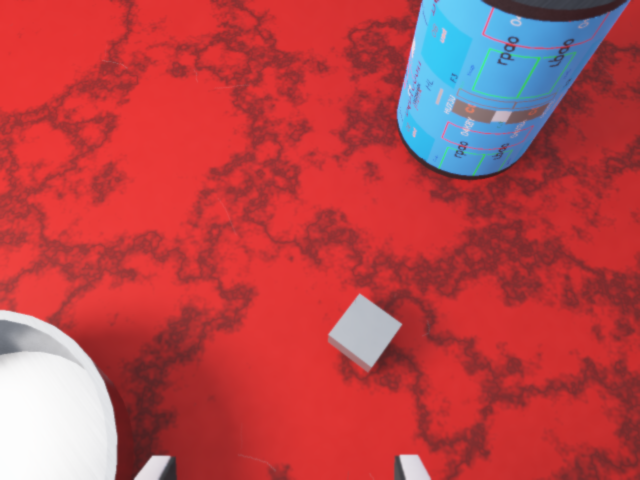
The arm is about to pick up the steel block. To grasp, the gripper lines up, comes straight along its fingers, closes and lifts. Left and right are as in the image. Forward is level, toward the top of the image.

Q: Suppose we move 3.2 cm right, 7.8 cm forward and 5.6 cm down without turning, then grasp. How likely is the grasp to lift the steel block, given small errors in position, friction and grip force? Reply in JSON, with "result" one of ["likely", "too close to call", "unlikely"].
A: {"result": "unlikely"}

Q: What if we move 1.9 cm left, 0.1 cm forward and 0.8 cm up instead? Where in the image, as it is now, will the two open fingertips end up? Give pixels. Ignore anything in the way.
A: [96, 473] and [323, 472]

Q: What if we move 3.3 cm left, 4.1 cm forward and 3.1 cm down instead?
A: [124, 346] and [287, 346]

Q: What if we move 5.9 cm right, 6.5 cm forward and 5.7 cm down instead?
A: [364, 304] and [501, 303]

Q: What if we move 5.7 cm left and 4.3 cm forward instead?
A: [10, 322] and [202, 321]

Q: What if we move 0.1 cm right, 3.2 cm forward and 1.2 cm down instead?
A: [200, 365] and [384, 364]

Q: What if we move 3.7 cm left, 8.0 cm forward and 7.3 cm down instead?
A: [161, 282] and [286, 282]
